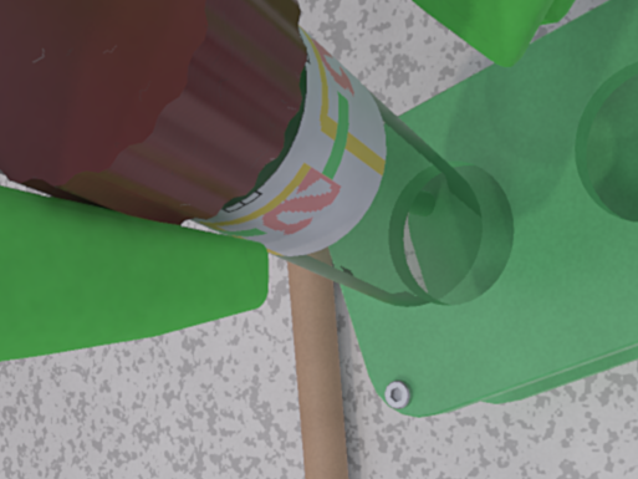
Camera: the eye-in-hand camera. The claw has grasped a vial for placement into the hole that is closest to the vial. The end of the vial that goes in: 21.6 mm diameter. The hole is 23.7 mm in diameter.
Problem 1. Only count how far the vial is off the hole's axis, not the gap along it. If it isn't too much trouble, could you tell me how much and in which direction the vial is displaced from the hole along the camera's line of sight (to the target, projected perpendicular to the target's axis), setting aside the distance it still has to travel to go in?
5.2 mm toward the camera

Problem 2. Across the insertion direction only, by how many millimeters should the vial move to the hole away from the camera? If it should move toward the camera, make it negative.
+5.2 mm

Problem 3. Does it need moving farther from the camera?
Yes.

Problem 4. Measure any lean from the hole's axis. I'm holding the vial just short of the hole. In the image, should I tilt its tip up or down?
Up

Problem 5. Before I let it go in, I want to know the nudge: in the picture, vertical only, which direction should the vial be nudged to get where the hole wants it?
Up

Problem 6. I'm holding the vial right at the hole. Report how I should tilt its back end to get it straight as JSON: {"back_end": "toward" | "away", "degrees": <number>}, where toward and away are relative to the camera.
{"back_end": "away", "degrees": 6.5}
